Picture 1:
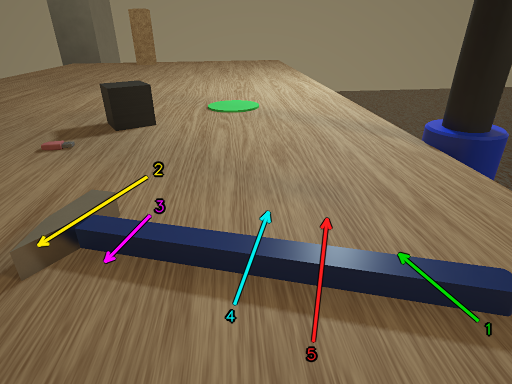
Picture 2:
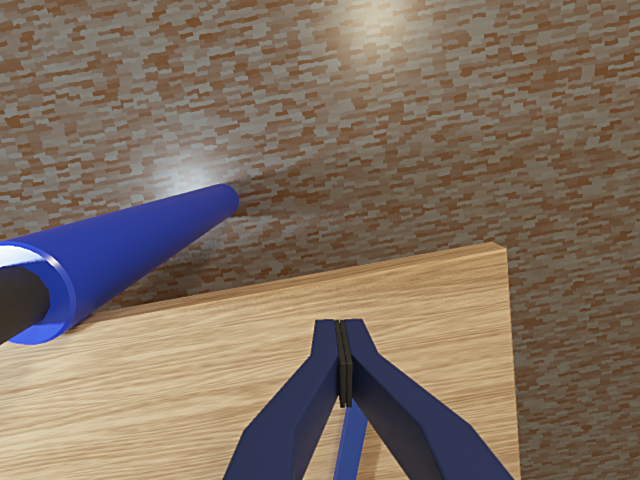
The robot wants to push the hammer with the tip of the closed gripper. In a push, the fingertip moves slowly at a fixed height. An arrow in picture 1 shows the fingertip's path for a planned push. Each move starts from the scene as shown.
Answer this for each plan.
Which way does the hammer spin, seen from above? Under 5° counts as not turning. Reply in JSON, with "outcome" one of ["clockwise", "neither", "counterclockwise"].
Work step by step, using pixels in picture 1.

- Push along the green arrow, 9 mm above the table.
Center of mass: [105, 228]
Path: [477, 320] to [399, 254]
Looking along the push, its line passes 169 mm right of the center of mass.
Pushing on the right turns it counterclockwise.
Answer: {"outcome": "counterclockwise"}

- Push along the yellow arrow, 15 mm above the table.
Center of mass: [105, 228]
Path: [146, 177] to [39, 244]
Looking along the push, its line passes 19 mm right of the center of mass.
Pushing on the right turns it counterclockwise.
Answer: {"outcome": "counterclockwise"}

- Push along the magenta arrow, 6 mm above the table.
Center of mass: [105, 228]
Path: [149, 216] to [105, 261]
Looking along the push, its line passes 18 mm left of the center of mass.
Pushing on the left turns it clockwise.
Answer: {"outcome": "clockwise"}
